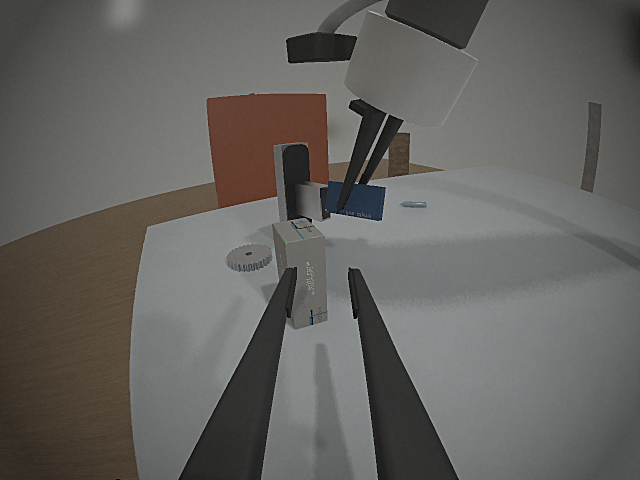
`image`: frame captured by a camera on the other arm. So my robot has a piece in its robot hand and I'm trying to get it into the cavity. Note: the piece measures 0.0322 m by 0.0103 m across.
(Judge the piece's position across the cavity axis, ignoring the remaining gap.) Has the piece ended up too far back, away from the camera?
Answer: No

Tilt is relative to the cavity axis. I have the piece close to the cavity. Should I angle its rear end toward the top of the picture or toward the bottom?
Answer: Bottom

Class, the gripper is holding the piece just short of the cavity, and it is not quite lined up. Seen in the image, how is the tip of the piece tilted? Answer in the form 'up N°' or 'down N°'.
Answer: down 5.1°

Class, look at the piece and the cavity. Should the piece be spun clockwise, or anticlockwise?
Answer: anticlockwise

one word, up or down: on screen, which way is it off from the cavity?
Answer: up

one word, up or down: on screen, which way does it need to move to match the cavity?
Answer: down

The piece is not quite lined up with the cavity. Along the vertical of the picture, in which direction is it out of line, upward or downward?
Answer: Upward

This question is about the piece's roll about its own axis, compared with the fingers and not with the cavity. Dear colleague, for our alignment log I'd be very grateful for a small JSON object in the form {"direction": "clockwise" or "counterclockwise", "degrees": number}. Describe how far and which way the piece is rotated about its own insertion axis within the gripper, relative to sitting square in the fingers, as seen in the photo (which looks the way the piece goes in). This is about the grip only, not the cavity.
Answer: {"direction": "clockwise", "degrees": 25.7}

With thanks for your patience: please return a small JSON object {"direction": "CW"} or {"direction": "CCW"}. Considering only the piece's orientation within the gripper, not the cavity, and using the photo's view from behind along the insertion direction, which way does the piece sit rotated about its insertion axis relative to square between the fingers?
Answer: {"direction": "CW"}

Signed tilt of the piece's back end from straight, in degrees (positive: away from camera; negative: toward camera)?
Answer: +13.3°

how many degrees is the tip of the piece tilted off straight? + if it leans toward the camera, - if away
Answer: +13.3°
